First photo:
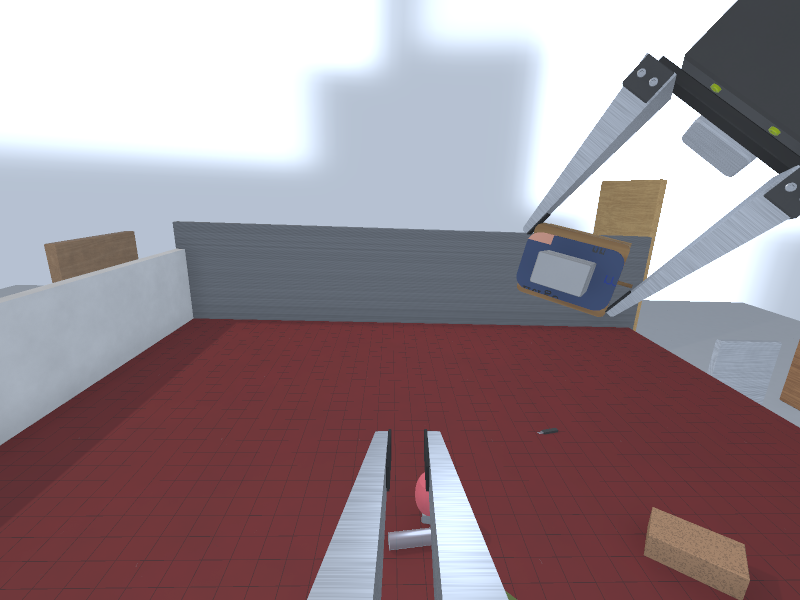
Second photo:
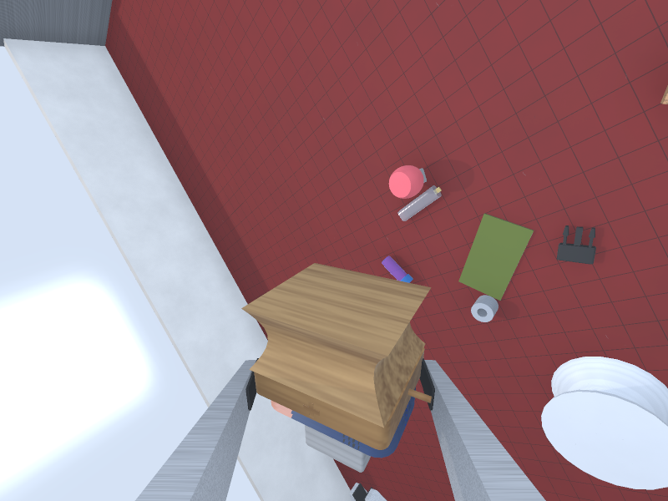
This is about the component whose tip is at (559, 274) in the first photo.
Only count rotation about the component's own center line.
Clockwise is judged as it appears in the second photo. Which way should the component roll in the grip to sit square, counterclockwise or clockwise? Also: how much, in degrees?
28.6° counterclockwise

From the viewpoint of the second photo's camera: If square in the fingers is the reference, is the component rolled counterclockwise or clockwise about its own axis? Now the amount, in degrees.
28.6° clockwise
